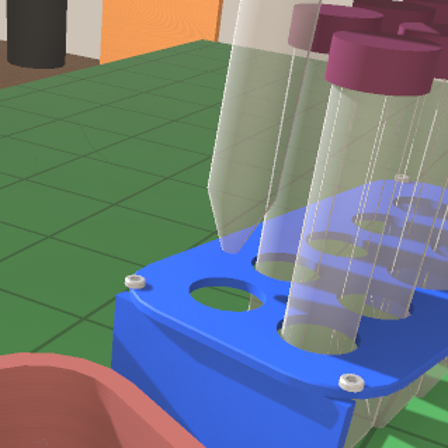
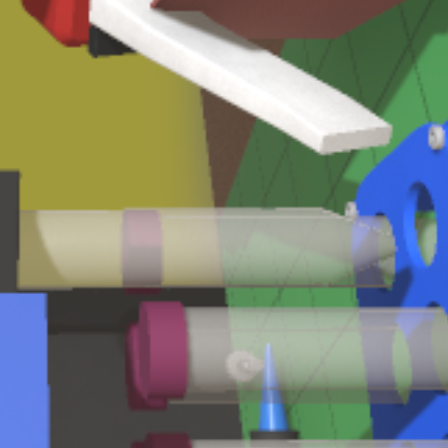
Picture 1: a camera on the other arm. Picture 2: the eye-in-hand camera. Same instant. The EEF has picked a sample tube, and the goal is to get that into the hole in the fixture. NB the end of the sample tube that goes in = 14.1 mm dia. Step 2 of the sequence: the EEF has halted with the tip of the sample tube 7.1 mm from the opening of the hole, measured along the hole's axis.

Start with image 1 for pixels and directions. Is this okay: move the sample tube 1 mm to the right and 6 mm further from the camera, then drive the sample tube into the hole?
No. That move goes the wrong way. Tilt the sample tube's back end 2.5° to the left and 2.0° further from the camera, pivoting on its tip. Shift the sample tube 1 mm to the right and 6 mm nearer to the camera. Then guide it straight in.
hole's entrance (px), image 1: (227, 293)
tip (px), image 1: (230, 250)
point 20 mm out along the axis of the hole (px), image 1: (241, 200)
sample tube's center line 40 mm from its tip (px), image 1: (271, 47)
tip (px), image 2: (393, 246)
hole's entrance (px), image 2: (419, 225)
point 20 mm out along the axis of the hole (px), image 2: (313, 225)
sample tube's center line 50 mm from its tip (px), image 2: (116, 248)
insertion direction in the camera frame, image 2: [1.00, 0.01, 0.04]
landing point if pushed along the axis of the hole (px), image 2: (431, 246)
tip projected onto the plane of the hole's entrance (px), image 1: (225, 280)
